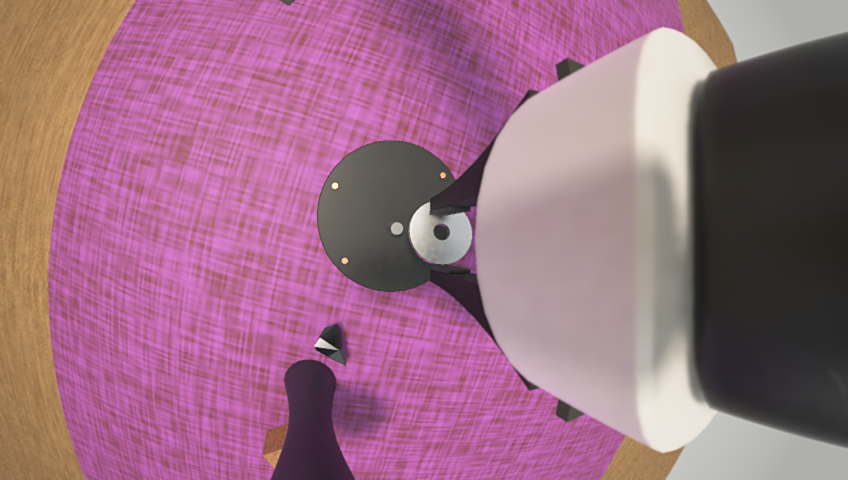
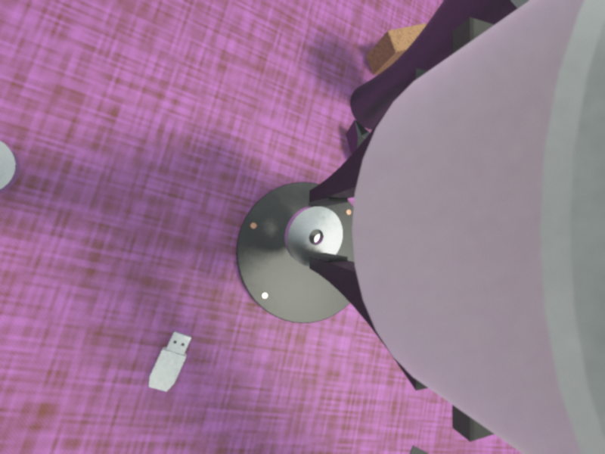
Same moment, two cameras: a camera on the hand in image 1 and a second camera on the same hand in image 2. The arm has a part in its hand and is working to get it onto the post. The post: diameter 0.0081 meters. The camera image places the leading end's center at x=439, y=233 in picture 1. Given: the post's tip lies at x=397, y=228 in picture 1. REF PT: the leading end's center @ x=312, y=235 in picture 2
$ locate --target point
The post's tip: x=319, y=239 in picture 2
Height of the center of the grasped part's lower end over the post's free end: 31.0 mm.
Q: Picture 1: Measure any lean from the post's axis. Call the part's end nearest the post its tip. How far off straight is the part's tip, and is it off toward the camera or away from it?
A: 7°, away from the camera
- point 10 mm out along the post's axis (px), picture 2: x=325, y=239
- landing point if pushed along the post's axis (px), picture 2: x=296, y=237
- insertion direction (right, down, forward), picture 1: [-0.32, -0.07, 0.94]
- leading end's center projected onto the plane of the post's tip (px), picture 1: x=422, y=231

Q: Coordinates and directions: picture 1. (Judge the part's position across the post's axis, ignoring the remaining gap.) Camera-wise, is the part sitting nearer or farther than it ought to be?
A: farther

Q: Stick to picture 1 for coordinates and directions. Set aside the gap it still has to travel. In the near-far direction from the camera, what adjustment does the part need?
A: Move it nearer the camera.
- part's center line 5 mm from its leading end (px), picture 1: x=441, y=231
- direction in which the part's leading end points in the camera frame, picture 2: [-0.41, -0.18, 0.89]
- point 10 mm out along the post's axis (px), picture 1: x=400, y=229
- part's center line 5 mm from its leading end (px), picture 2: x=316, y=237
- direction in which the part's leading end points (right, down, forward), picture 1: [-0.23, 0.18, 0.96]
